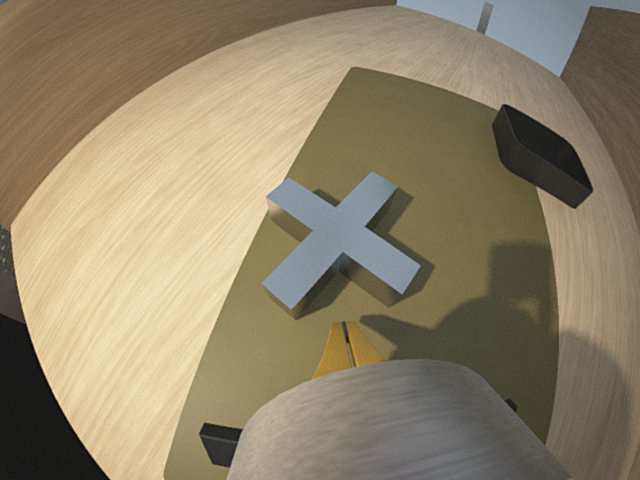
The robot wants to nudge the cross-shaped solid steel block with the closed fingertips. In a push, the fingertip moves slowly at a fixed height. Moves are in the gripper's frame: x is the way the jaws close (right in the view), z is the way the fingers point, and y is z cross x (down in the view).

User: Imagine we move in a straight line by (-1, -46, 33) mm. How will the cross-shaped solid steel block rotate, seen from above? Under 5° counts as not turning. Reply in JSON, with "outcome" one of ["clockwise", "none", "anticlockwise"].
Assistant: {"outcome": "none"}
